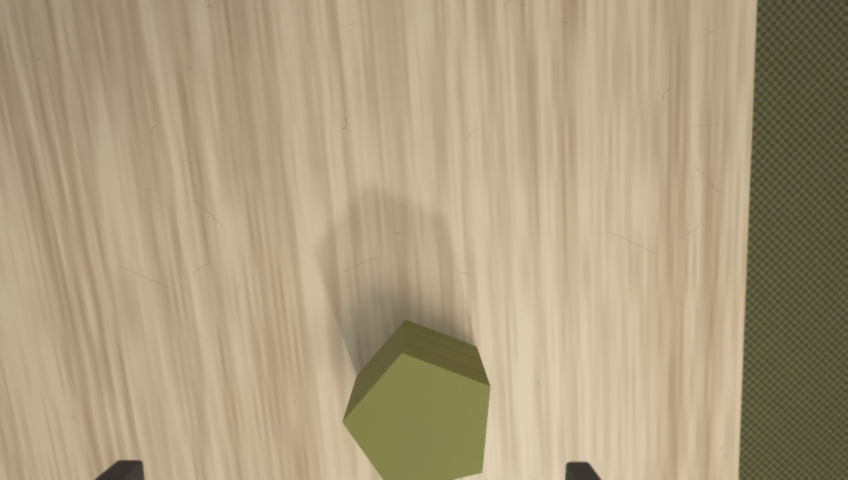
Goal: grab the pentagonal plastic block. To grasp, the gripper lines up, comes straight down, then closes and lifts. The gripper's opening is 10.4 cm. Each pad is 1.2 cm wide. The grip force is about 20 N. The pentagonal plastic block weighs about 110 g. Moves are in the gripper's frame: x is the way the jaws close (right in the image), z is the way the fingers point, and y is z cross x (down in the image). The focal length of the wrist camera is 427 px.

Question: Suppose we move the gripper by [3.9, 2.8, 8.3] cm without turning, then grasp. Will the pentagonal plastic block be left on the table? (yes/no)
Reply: yes
